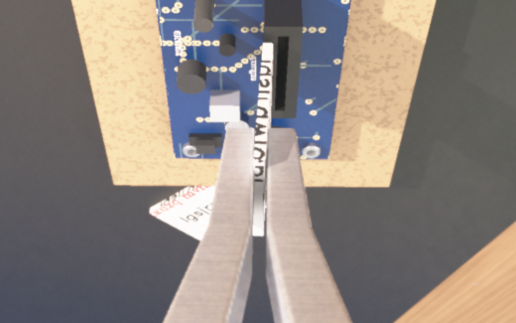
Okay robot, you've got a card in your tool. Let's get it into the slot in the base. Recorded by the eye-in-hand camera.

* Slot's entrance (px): x=281, y=75
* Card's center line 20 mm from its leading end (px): x=262, y=152
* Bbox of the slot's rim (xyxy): [274, 36, 289, 110]
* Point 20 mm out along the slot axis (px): x=284, y=147
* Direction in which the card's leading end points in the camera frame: [0.08, -0.70, 0.71]
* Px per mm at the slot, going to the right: 4.5
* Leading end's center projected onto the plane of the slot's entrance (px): x=267, y=76
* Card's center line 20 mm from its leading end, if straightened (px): x=268, y=156

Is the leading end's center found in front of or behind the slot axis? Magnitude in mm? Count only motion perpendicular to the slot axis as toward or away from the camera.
0.4 mm behind

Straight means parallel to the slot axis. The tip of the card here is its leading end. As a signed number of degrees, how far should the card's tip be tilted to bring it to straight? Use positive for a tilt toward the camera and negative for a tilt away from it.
+4°

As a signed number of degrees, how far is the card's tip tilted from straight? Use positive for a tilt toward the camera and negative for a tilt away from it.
-4°

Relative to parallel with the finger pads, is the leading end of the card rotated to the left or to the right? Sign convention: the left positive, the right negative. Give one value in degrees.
-3

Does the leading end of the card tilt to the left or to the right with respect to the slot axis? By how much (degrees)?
4° right

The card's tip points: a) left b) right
b
